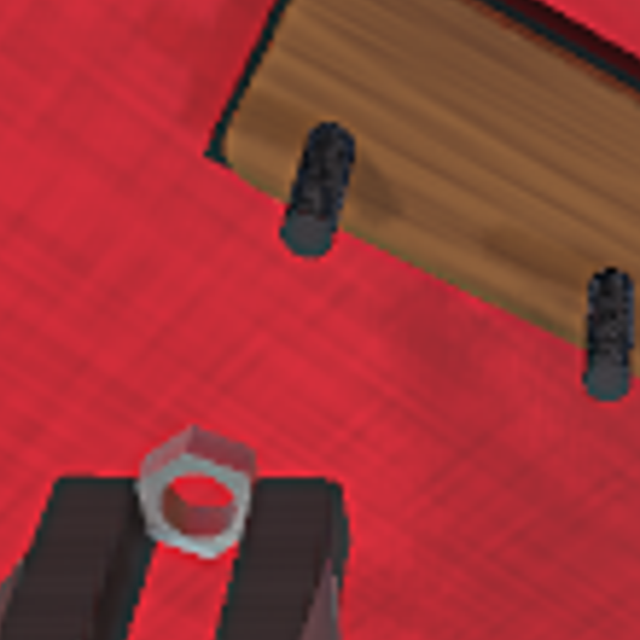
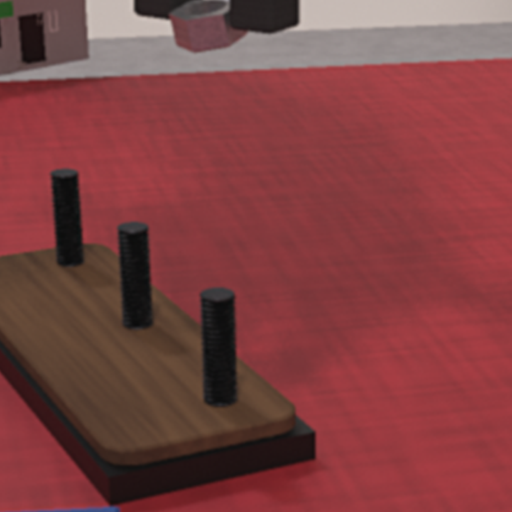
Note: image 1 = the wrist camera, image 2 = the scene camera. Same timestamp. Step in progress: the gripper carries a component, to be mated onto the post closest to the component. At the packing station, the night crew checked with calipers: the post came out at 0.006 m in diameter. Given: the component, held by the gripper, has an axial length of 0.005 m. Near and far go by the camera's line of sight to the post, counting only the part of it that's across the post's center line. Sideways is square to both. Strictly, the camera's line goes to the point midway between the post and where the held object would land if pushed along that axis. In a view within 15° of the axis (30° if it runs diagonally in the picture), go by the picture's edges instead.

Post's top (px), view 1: (306, 237)
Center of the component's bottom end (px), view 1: (206, 476)
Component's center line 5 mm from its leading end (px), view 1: (198, 506)
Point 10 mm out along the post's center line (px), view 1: (291, 291)
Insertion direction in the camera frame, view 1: [0.01, -0.72, 0.70]
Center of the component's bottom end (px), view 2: (212, 40)
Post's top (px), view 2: (217, 293)
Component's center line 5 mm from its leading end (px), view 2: (205, 8)
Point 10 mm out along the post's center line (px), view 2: (216, 234)
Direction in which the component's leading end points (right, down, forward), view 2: [0.16, 0.84, 0.53]
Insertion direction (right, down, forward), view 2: [-0.02, 0.90, 0.43]
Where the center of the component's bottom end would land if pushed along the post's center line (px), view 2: (219, 300)
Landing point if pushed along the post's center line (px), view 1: (282, 216)

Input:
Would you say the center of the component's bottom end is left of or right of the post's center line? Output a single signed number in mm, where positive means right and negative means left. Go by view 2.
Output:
0.3

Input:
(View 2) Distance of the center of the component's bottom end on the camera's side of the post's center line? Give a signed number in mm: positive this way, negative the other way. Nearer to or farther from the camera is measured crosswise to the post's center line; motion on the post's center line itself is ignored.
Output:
3.4

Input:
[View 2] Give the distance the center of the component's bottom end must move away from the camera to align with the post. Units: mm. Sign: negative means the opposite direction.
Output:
3.4

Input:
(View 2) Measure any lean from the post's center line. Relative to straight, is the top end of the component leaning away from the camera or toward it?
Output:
It leans 6 degrees toward the camera.

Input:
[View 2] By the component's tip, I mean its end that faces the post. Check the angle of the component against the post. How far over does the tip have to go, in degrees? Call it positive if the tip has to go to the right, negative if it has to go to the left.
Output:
-11°

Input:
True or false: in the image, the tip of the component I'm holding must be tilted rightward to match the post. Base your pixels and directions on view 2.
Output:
False

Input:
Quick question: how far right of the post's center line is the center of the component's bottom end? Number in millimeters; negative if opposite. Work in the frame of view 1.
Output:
-3.0

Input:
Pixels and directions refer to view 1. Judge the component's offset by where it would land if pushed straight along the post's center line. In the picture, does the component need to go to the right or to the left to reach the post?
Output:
It needs to go to the right.
